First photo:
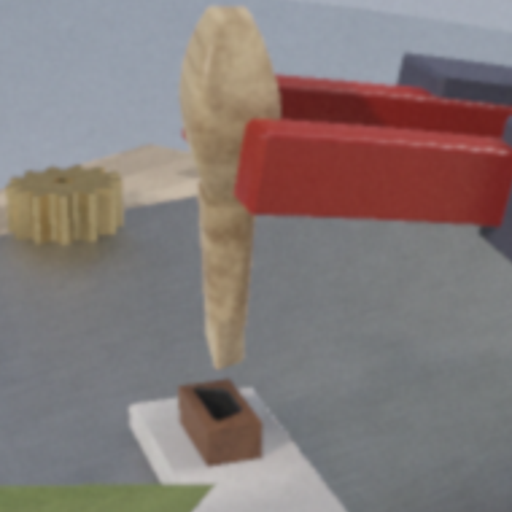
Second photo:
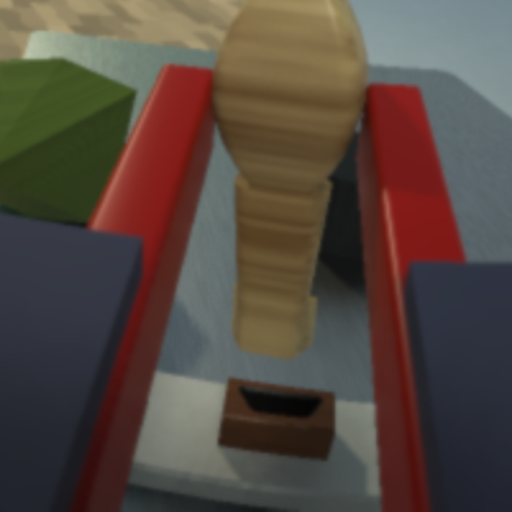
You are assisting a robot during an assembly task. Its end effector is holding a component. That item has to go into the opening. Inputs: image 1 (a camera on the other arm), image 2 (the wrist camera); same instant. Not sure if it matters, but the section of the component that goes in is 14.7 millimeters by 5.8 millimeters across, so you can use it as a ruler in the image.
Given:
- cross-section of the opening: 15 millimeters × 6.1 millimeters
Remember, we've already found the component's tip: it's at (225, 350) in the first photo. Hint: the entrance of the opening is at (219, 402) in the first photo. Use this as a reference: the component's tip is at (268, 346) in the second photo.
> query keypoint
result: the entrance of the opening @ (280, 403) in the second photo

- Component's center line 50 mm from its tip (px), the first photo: (228, 103)
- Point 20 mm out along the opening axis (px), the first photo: (219, 310)
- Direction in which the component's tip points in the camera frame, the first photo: [-0.03, 0.79, 0.61]
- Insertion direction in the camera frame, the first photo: [-0.03, 0.85, 0.53]
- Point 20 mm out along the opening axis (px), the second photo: (299, 322)
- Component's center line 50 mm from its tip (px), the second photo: (291, 83)
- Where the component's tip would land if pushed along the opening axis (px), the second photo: (257, 398)
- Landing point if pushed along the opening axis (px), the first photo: (224, 411)
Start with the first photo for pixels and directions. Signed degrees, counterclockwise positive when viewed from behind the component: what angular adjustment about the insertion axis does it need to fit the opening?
+10
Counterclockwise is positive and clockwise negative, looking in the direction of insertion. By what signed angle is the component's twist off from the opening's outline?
-10°
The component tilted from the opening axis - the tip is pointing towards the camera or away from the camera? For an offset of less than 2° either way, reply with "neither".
Away
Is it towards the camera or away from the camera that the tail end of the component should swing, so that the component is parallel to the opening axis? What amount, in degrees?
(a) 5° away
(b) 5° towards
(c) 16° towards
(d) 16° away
a
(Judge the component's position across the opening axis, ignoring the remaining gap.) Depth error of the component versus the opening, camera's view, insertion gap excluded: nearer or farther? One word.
nearer
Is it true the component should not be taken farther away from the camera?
No
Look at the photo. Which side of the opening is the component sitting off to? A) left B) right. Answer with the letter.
B
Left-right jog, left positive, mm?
1.1 mm
